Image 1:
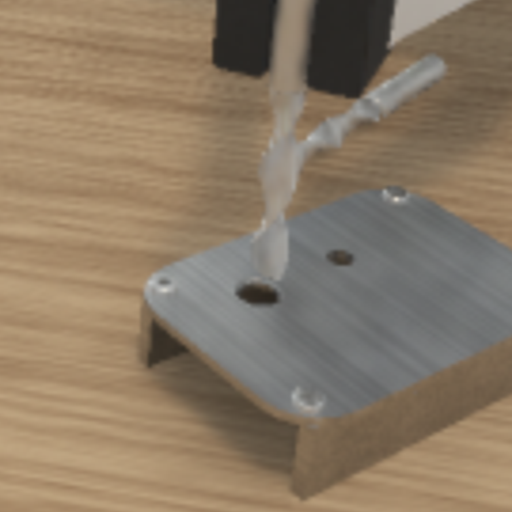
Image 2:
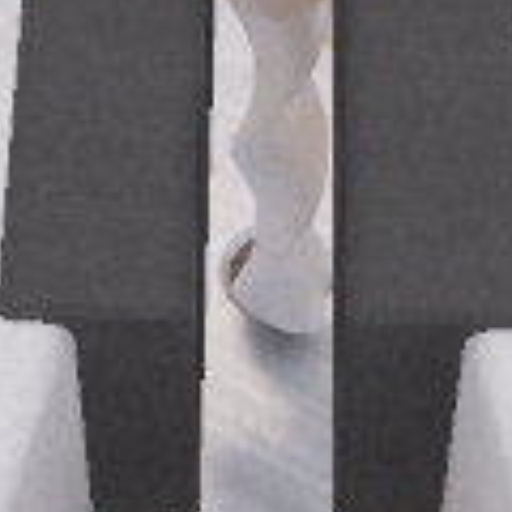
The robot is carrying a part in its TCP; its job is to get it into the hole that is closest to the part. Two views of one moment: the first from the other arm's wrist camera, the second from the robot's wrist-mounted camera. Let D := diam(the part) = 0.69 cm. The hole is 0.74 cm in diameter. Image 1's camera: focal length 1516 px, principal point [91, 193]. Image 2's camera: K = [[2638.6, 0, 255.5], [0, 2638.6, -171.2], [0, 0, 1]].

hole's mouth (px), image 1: [259, 291]
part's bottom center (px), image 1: [266, 270]
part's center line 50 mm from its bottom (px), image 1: [295, 20]
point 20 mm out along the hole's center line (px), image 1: [270, 195]
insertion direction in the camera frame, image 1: [-0.04, 0.85, 0.52]
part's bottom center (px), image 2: [279, 308]
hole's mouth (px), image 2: [277, 270]
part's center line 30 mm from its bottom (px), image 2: [277, 59]
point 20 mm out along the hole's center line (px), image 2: [279, 122]
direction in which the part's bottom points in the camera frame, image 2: [0.01, 0.67, 0.74]
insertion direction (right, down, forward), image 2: [0.00, 0.64, 0.77]
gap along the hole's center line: 1.9 mm
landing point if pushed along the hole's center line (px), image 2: [279, 321]
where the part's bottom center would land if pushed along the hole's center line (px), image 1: [265, 279]
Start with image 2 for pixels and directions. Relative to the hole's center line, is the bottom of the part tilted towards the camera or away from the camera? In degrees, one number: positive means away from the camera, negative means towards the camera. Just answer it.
-2
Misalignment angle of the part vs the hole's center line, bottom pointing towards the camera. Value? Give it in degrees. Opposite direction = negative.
2
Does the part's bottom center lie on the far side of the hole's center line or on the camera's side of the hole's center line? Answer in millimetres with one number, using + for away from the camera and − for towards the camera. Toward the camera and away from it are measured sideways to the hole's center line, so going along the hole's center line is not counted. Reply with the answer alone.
-4.2
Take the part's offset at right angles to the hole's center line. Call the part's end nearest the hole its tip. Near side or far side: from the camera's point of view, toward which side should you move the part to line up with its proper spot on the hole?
Far side
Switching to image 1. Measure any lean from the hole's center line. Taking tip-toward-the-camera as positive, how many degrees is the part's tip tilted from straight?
-2 degrees
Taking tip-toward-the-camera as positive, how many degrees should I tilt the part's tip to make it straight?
2 degrees
